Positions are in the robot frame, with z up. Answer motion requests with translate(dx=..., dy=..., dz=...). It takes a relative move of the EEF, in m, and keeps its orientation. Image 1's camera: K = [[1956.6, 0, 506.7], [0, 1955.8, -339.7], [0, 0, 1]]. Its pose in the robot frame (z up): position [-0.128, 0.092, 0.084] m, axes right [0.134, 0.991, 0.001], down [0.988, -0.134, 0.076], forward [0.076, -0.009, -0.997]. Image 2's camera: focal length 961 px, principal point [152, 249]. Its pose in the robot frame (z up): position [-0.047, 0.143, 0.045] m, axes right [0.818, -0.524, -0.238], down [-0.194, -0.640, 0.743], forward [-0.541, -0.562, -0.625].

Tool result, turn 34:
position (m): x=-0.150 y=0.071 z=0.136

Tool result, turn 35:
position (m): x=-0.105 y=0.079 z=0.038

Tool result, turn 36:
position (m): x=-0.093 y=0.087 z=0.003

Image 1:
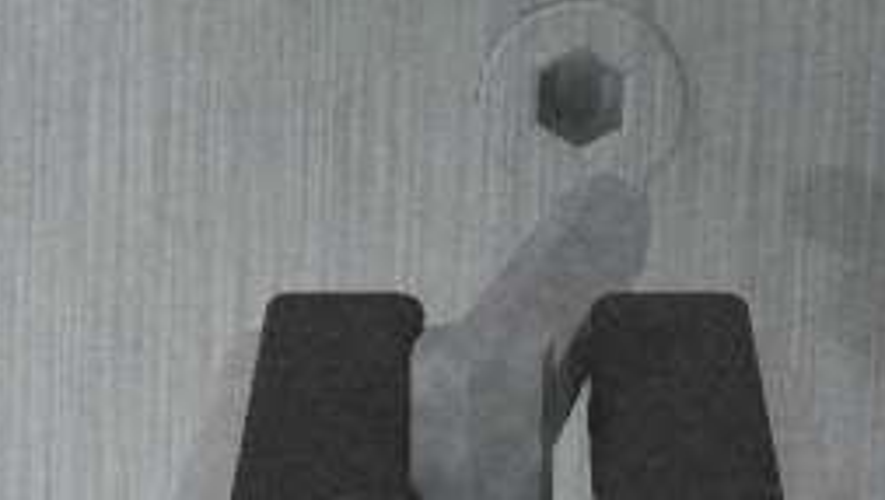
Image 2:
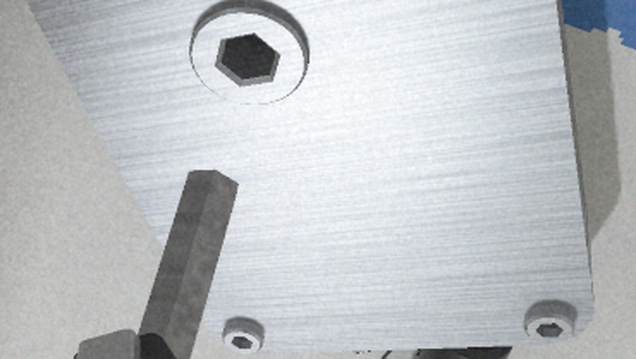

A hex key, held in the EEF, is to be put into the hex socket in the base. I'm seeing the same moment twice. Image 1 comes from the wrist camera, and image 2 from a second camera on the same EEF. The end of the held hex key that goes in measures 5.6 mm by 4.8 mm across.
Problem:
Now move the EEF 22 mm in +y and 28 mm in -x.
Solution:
translate(dx=-0.028, dy=0.022, dz=0.000)
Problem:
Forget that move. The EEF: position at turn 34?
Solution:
x=-0.150 y=0.071 z=0.136
